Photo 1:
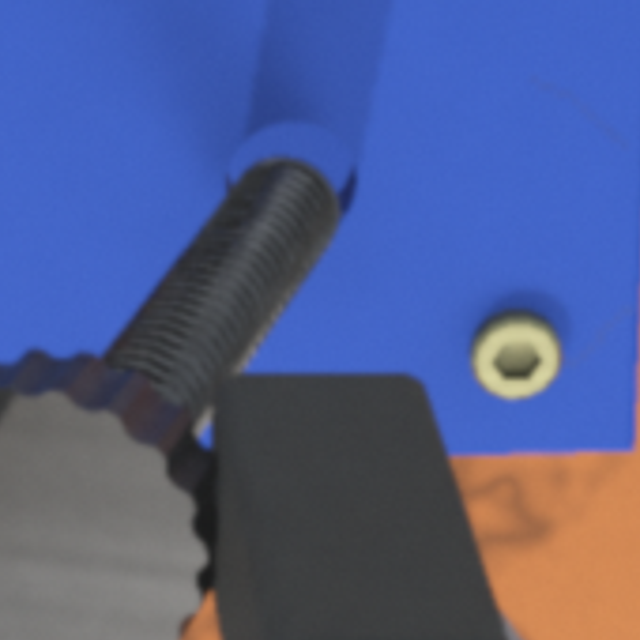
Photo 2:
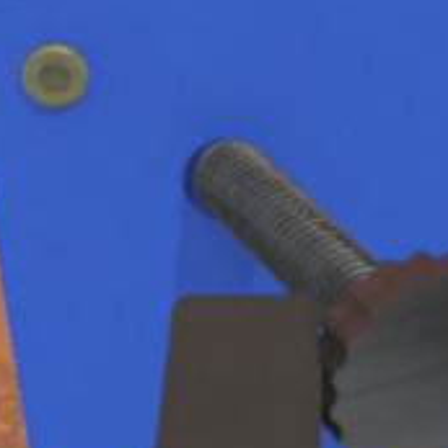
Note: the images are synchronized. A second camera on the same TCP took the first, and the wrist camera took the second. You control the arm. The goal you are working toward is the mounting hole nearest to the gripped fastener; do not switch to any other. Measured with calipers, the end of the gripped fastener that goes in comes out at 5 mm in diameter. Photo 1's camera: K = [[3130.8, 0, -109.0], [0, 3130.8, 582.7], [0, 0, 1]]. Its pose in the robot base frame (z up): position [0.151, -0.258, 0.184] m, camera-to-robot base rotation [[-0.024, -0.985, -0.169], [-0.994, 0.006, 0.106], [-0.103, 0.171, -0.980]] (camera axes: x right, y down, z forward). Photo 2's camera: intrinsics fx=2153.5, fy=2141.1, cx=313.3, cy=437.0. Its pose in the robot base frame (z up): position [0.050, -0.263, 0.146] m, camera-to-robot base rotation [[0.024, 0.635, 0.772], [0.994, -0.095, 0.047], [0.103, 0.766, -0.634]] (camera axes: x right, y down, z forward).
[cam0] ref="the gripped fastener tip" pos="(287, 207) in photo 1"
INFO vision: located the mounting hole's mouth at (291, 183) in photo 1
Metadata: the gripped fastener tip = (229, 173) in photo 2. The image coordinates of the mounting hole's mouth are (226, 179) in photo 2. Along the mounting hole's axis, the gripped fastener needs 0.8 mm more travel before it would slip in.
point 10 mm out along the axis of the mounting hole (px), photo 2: (234, 245)
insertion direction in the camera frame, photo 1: [0.08, -0.50, 0.86]
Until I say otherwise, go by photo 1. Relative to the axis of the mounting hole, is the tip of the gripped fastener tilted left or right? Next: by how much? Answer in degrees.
right, 18°
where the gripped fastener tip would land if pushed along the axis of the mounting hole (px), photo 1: (287, 199)
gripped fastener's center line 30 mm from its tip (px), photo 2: (433, 375)
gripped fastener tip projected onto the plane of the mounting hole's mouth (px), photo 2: (228, 168)
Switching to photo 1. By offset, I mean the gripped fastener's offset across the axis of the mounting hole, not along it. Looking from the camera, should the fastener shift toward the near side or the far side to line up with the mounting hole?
Near side
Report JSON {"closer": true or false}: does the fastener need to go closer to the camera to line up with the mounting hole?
{"closer": true}
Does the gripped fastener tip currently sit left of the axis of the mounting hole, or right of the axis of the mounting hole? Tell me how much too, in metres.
left, 0.0002 m
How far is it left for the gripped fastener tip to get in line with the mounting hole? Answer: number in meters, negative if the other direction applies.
-0.0002
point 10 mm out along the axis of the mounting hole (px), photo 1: (298, 280)
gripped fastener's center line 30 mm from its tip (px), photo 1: (51, 531)
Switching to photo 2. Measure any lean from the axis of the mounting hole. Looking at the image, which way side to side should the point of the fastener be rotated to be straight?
Right
